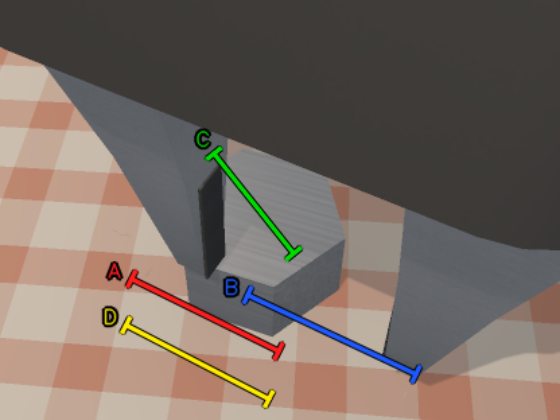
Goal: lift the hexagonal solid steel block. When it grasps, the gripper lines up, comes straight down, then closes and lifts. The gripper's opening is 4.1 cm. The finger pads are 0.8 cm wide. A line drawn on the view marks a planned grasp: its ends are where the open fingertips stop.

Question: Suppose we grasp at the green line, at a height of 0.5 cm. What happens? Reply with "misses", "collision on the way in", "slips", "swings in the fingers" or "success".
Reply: collision on the way in
